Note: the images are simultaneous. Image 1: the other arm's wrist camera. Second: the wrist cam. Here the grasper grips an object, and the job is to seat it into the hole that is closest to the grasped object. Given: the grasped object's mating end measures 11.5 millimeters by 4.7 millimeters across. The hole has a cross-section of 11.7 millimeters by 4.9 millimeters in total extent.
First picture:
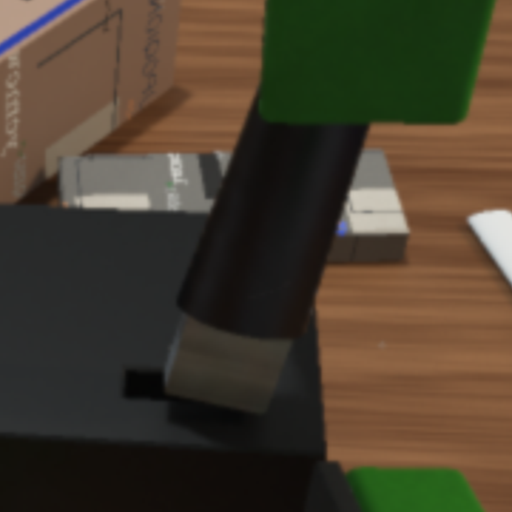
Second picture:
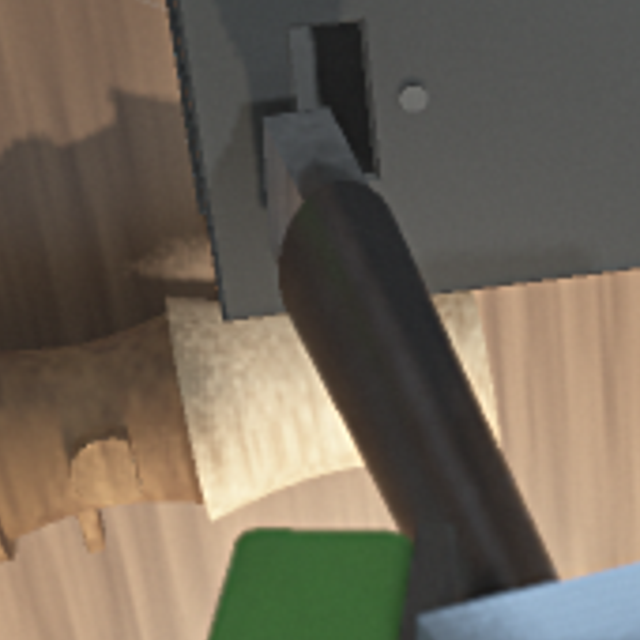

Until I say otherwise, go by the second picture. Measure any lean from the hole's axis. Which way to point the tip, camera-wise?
Away from the camera.

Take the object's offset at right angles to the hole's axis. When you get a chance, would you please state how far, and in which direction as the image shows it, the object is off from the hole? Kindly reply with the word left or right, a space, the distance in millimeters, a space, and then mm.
left 4 mm

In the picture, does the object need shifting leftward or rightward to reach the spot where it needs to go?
It needs shifting rightward.

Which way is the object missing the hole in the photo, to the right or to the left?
It's missing it to the left.

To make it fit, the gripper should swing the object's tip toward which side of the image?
Right

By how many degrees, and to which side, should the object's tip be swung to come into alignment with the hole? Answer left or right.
8 degrees, right

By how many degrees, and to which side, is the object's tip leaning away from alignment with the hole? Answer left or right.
8 degrees, left

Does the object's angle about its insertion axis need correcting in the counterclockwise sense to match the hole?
Yes.

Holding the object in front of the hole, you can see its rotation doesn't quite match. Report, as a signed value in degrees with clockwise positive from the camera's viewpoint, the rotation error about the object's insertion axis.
+2 degrees

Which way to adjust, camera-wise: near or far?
Near.

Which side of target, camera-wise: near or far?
Far.

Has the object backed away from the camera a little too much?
Yes
